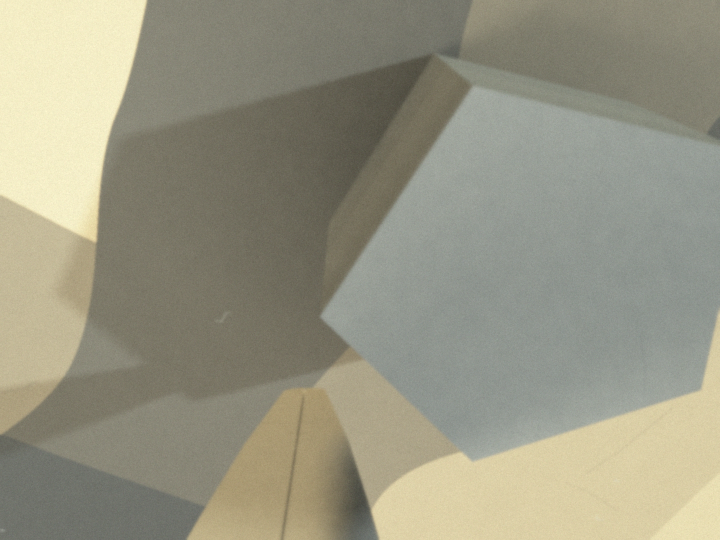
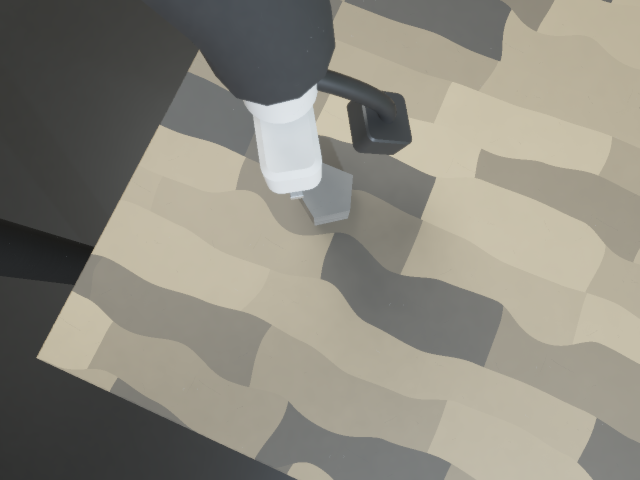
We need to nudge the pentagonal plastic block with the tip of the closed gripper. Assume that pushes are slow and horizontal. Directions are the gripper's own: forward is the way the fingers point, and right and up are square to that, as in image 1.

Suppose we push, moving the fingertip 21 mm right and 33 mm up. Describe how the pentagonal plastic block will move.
It slides, and turns clockwise by about 30° (seen from above).
